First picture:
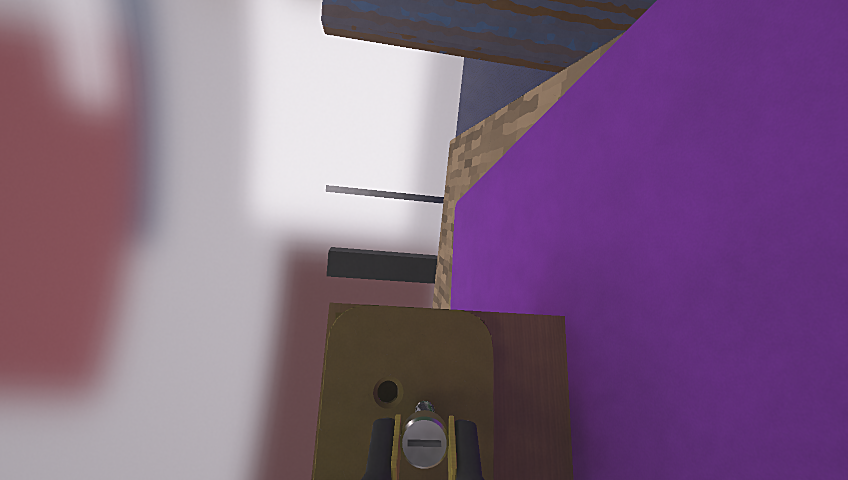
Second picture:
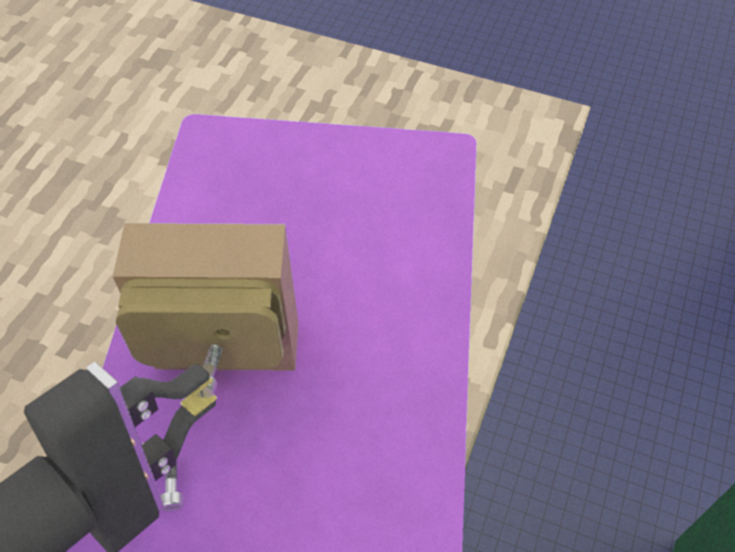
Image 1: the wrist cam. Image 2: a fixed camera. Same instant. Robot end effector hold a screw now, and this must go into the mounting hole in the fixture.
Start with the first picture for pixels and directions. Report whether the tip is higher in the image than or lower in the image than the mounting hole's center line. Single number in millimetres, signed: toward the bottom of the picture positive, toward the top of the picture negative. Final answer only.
+6.9
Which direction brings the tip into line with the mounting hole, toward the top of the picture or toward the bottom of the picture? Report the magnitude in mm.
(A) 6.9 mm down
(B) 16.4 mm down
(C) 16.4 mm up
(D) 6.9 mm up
D
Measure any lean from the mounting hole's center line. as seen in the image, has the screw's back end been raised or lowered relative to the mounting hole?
it's been lowered.
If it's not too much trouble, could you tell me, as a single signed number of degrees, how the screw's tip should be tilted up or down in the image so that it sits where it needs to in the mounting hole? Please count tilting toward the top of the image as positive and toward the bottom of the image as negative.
-7°
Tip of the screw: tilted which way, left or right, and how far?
11° to the right
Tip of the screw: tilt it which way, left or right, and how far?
11° to the left
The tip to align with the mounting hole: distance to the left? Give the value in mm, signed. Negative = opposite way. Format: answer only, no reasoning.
+14.3
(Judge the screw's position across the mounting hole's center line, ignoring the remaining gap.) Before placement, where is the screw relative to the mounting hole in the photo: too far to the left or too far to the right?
It's too far to the right.
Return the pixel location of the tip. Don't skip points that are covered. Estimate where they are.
(425, 410)
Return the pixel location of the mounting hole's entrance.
(388, 392)
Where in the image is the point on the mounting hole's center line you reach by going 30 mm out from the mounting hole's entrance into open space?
(396, 403)
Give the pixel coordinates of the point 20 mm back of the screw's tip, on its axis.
(424, 428)
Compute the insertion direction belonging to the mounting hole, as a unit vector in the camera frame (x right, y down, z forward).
[-0.18, 0.25, 0.95]
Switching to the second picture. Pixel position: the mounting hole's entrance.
(223, 334)
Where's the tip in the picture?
(216, 348)
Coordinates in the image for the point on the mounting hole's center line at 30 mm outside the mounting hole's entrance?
(217, 378)
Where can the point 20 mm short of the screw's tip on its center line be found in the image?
(207, 374)
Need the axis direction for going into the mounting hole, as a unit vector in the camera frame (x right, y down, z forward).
[0.01, -0.82, 0.57]
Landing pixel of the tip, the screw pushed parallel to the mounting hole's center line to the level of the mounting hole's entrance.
(216, 346)
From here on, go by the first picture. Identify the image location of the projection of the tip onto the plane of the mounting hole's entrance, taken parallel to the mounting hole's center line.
(424, 410)
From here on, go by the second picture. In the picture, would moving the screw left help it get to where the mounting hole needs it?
No
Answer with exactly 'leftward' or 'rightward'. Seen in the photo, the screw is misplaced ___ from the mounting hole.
leftward
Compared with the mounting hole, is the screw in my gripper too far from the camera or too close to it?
It's too far from the camera.
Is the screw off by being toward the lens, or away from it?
Away from the lens, 15.6 mm.
